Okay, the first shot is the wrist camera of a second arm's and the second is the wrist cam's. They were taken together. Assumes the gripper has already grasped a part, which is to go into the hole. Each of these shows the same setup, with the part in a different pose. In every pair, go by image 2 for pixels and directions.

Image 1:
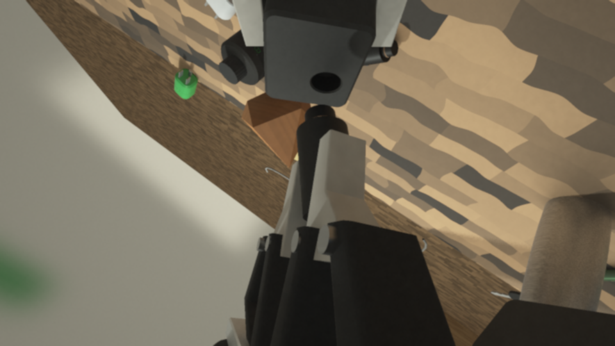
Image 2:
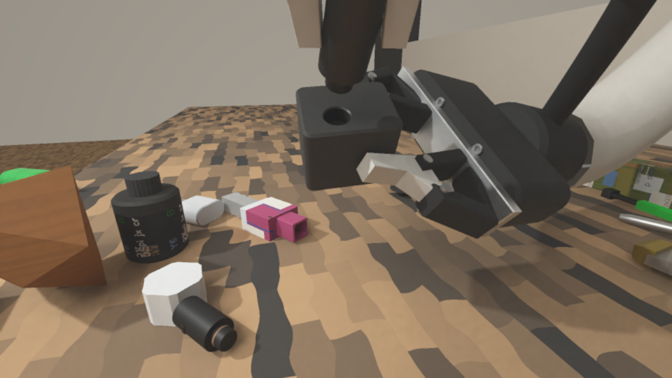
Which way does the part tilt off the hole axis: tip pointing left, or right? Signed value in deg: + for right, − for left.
-7

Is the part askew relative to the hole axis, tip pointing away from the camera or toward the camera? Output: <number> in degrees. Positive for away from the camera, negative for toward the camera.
8
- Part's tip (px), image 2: (338, 84)
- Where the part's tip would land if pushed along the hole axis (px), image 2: (337, 113)
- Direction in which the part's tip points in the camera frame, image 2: [-0.16, 0.50, 0.85]

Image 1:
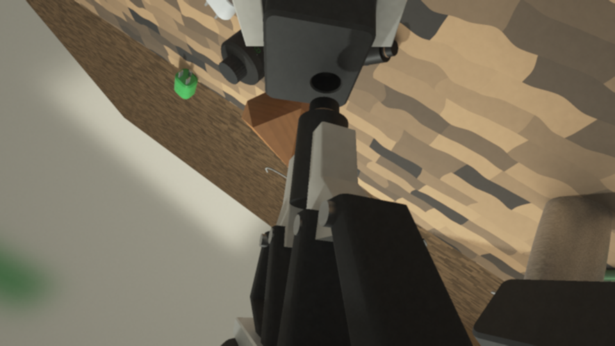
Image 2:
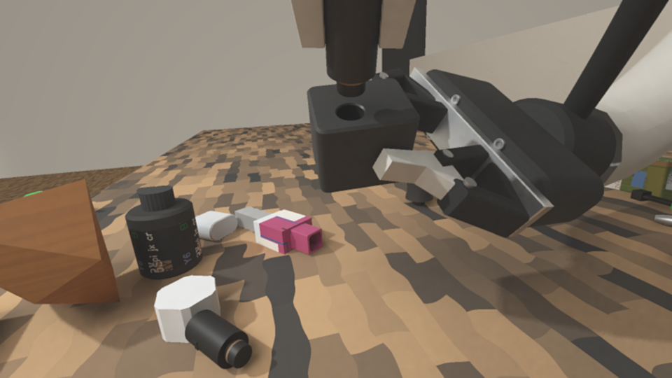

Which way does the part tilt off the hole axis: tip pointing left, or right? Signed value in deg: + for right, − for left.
0

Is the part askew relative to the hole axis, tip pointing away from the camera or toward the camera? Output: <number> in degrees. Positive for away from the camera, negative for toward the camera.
0
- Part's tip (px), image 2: (350, 89)
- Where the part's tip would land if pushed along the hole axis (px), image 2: (350, 111)
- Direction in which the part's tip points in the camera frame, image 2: [0.01, 0.67, 0.74]

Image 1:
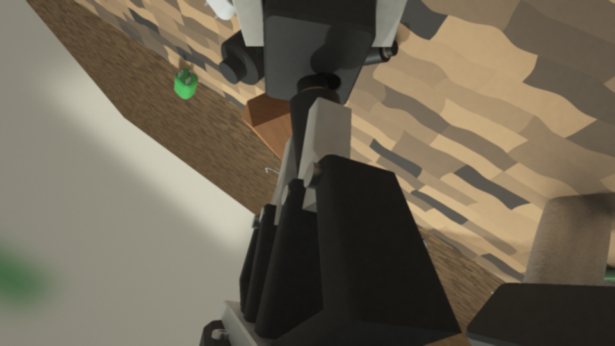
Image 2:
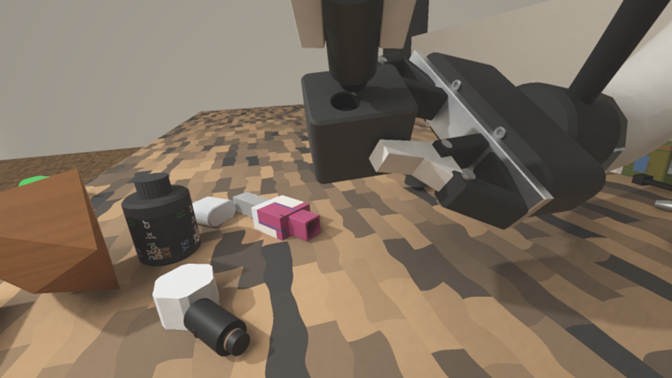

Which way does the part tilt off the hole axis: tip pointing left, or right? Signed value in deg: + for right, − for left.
2

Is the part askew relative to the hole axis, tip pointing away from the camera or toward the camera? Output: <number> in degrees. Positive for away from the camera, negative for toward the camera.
13
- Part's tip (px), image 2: (353, 81)
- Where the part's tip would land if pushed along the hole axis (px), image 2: (353, 90)
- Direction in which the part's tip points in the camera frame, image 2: [0.06, 0.42, 0.91]

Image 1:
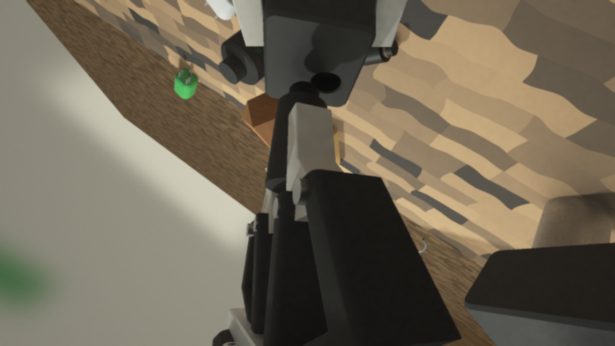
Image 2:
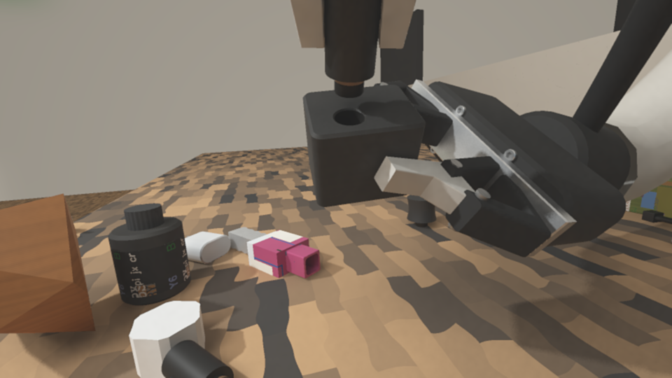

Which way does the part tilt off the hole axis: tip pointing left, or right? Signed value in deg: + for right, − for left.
-2

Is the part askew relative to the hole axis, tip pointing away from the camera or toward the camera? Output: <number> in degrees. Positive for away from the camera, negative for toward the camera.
-1
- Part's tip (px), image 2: (348, 91)
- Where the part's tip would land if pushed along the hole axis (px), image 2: (348, 105)
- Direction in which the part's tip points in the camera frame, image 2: [-0.02, 0.73, 0.68]
